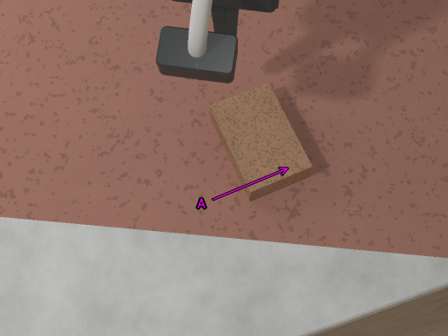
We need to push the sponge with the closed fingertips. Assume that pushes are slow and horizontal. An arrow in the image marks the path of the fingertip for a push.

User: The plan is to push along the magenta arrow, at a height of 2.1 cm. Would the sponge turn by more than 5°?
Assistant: Yes
